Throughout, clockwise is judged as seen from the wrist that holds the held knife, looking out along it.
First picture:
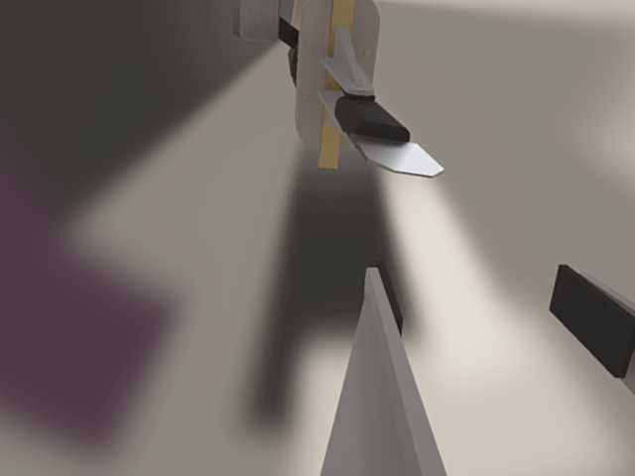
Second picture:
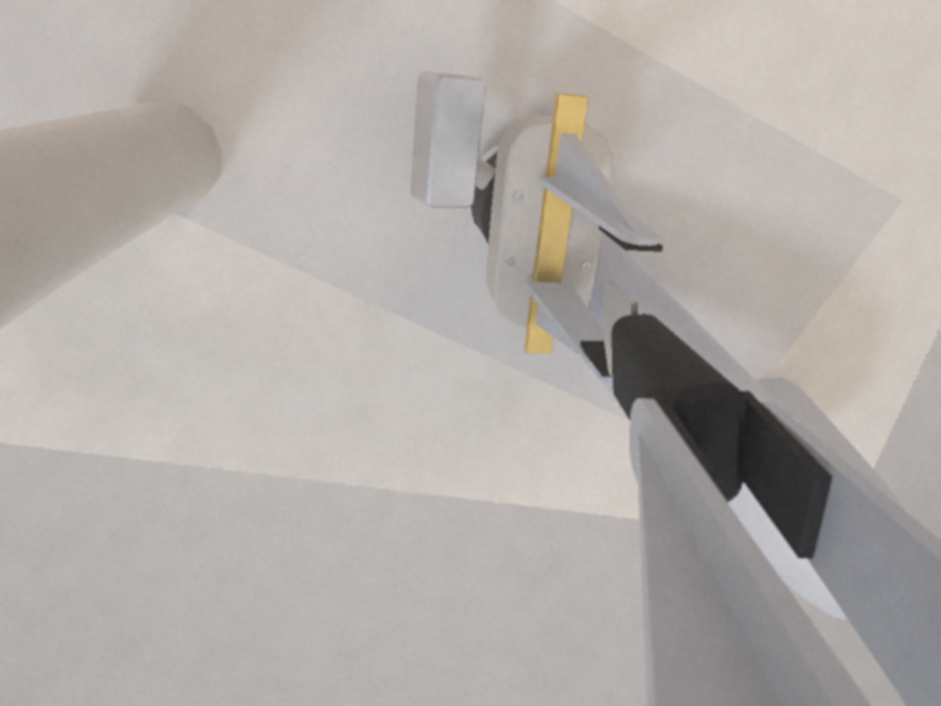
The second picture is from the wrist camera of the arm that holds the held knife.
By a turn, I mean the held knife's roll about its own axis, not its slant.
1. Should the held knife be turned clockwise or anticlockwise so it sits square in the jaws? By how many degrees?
Clockwise, 6°
